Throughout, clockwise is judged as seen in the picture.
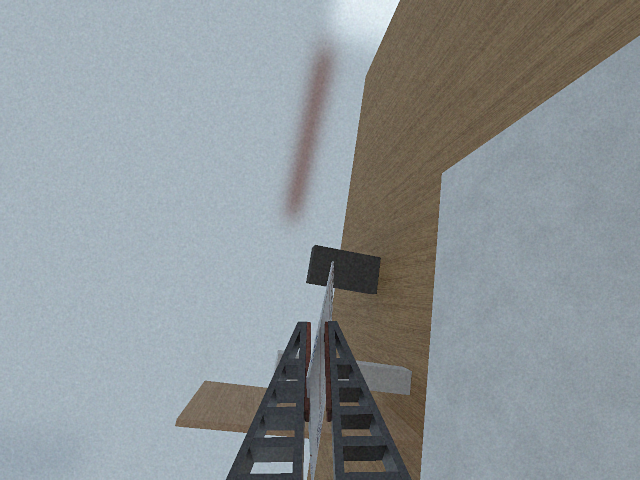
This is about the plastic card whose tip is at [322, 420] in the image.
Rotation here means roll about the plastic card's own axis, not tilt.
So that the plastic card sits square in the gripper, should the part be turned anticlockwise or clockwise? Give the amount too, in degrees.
10 deg anticlockwise
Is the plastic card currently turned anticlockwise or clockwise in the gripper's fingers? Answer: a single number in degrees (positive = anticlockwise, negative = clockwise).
-10
